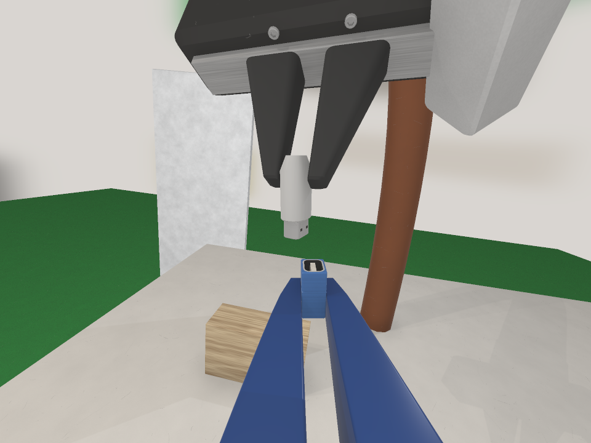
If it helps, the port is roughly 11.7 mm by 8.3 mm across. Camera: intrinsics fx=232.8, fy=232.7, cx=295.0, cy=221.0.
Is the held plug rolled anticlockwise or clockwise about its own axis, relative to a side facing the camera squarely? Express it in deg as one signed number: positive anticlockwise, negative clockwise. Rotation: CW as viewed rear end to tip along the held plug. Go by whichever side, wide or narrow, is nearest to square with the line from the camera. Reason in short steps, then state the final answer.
Across its tip, its midline runs from x=289, y=233 to x=304, y=236
Square to the camera, that would run from x=287, y=235 to x=305, y=235
So it's rolled about 31° clockwise
So: -31

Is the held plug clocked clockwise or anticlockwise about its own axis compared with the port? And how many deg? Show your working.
Across its tip, its midline runs from x=289, y=233 to x=304, y=236
Matched to the port, that would run from x=287, y=235 to x=305, y=235
So it's rolled about 31° clockwise
So: clockwise, 31°

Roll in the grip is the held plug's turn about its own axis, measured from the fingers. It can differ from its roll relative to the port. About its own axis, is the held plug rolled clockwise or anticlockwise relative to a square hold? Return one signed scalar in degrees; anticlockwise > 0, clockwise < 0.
-15

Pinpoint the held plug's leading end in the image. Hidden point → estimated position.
x=296, y=235

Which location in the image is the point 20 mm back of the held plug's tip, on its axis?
x=296, y=190

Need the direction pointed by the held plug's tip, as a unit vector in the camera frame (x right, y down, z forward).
[0.00, 0.96, 0.27]

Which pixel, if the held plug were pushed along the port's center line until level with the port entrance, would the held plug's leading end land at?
x=296, y=265
